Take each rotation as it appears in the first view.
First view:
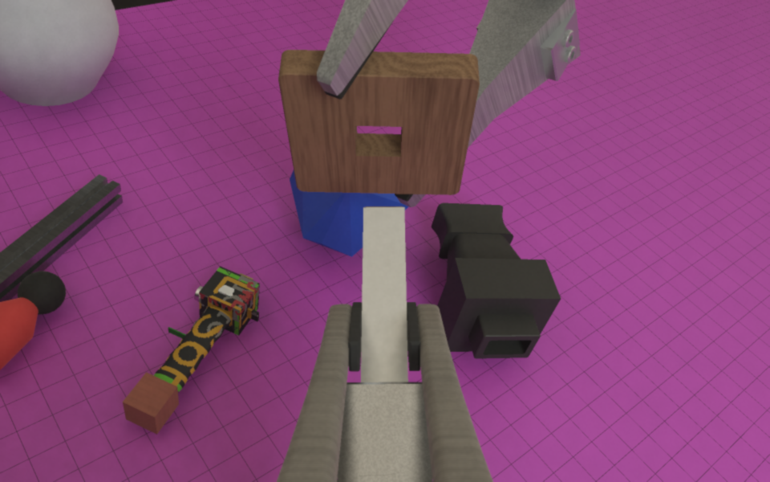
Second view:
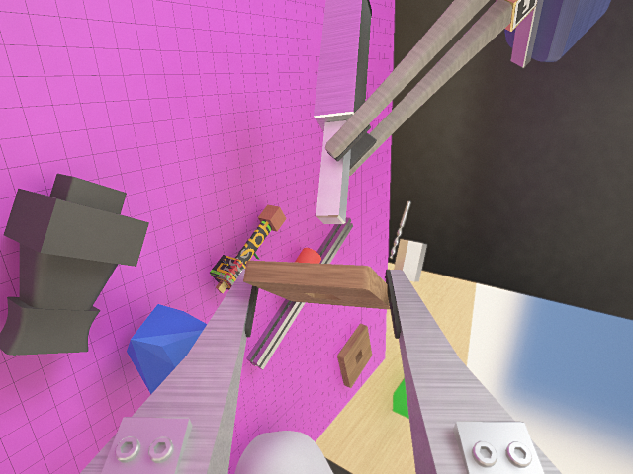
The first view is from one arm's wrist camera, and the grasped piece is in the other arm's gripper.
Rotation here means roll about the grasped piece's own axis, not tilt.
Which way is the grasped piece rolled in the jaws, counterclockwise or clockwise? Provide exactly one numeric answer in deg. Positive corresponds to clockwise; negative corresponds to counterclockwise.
19
